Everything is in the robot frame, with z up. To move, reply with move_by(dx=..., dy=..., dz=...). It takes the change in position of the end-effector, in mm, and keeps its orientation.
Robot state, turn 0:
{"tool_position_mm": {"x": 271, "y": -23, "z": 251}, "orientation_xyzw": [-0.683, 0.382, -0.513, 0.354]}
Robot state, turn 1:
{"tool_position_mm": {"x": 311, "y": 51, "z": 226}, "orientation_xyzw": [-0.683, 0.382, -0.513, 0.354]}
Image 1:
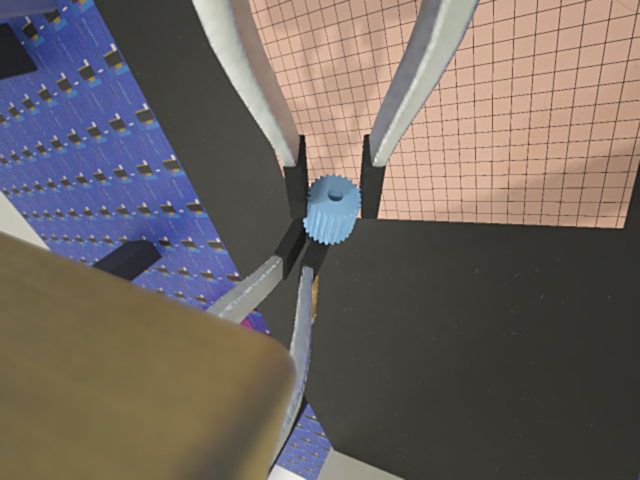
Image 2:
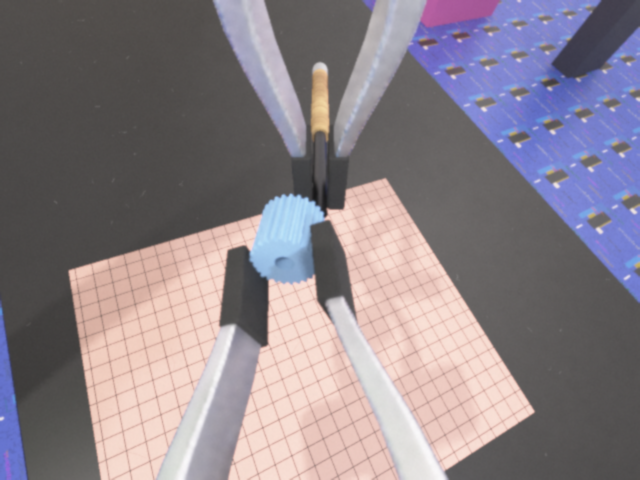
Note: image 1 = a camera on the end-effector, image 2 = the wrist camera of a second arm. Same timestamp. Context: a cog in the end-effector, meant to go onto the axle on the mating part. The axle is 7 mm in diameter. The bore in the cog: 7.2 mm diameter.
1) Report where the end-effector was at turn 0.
{"x": 271, "y": -23, "z": 251}
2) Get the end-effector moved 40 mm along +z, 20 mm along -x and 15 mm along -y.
move_by(dx=-20, dy=-15, dz=40)
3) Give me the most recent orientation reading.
[-0.683, 0.382, -0.513, 0.354]
